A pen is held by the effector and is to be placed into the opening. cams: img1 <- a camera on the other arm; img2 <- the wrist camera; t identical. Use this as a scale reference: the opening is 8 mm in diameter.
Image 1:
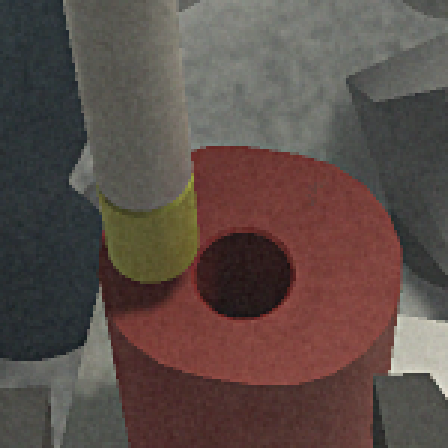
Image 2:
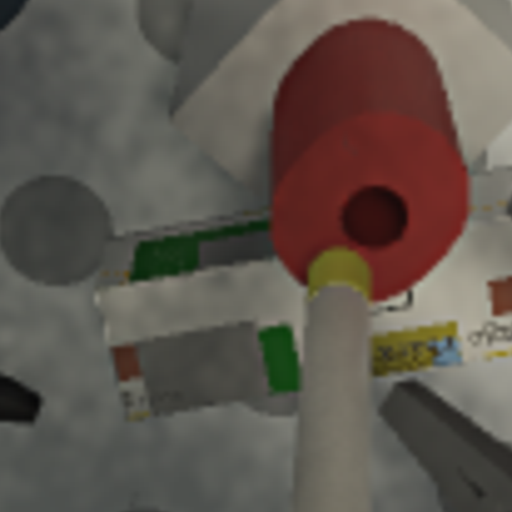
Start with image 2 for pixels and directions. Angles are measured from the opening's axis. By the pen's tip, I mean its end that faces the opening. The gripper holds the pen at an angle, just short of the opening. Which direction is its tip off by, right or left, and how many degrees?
Right, 2 degrees
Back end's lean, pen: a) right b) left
b
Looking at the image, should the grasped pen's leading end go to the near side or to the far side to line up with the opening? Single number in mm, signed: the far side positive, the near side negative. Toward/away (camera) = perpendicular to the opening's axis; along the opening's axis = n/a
-5.4
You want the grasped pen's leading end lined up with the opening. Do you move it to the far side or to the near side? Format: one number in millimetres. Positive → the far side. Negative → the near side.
-5.4
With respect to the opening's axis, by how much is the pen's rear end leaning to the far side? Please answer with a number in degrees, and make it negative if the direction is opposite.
-1
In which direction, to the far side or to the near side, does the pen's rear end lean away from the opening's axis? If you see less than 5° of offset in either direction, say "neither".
neither
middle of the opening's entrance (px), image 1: [243, 272]
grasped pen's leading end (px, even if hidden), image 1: [153, 247]
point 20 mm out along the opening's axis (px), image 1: [238, 154]
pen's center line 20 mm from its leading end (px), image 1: [135, 114]
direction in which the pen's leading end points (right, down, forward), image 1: [0.01, 0.54, 0.84]
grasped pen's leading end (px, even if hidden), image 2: [339, 274]
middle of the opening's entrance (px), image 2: [375, 218]
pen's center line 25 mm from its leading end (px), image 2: [336, 358]
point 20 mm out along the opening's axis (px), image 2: [382, 281]
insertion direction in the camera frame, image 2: [-0.04, -0.45, 0.89]
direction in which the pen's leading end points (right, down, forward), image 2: [-0.01, -0.44, 0.90]
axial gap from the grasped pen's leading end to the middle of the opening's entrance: 3.6 mm
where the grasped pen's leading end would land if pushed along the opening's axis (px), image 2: [338, 263]
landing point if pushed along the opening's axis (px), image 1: [156, 266]
